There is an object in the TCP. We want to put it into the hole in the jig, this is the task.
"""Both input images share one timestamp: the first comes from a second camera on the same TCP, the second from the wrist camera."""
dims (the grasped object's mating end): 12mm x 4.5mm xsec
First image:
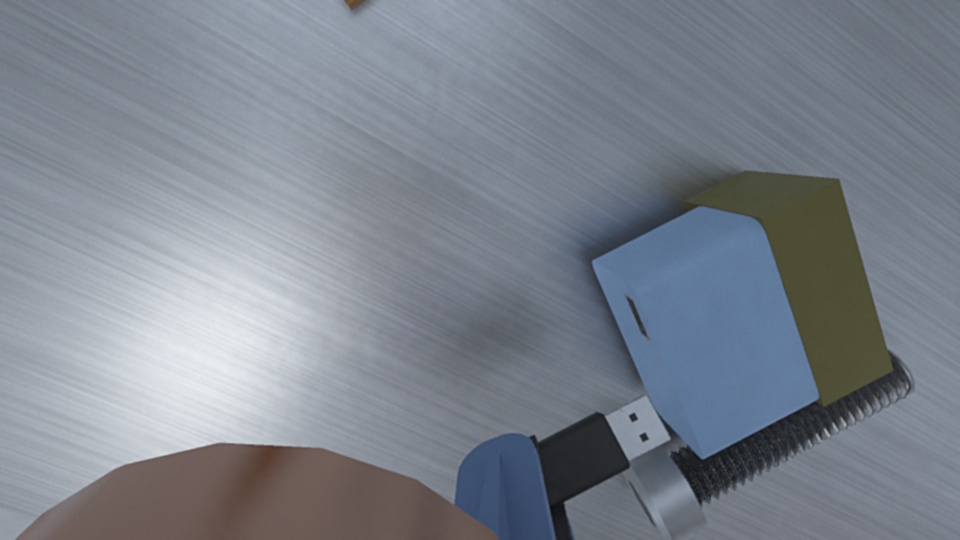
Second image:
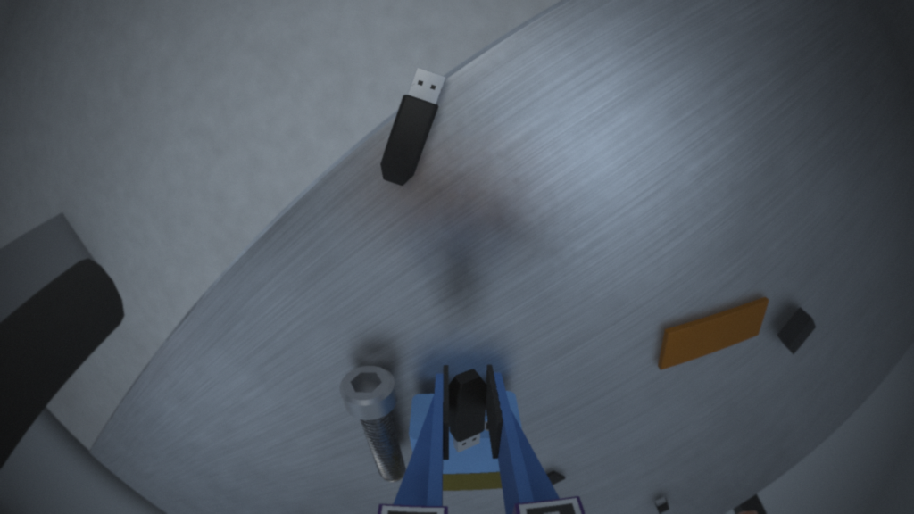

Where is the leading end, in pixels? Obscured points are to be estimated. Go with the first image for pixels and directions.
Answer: x=656, y=416
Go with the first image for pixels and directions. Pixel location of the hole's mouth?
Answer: x=637, y=317
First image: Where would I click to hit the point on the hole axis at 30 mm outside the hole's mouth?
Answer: x=540, y=366
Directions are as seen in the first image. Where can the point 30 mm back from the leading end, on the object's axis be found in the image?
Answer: x=550, y=471
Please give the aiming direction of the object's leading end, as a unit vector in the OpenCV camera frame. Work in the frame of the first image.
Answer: [0.89, -0.45, 0.03]
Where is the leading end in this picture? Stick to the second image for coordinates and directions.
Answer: x=466, y=444
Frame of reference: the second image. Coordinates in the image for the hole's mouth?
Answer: x=497, y=425
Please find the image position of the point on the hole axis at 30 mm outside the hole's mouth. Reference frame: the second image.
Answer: x=501, y=388
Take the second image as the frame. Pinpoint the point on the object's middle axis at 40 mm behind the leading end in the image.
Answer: x=467, y=390
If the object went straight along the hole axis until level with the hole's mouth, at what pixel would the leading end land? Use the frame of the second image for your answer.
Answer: x=466, y=455
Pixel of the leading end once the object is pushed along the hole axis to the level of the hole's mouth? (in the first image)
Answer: x=692, y=397
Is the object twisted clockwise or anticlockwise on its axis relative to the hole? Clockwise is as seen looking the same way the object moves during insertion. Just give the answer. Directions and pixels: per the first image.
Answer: anticlockwise
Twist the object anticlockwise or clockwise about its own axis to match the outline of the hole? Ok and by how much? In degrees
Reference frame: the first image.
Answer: clockwise, 27°
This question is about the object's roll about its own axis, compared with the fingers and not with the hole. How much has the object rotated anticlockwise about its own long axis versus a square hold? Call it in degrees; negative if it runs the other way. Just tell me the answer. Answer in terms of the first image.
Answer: 27
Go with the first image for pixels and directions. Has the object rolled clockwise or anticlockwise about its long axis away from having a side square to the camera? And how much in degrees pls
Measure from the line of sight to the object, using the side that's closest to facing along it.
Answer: clockwise, 9°
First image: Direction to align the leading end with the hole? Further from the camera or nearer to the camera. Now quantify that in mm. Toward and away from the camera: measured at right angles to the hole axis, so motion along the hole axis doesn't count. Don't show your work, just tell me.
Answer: further, 7.0 mm
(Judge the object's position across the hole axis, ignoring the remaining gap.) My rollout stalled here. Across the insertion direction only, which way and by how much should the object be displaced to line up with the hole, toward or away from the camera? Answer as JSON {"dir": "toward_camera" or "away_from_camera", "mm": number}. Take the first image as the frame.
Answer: {"dir": "away_from_camera", "mm": 7.0}
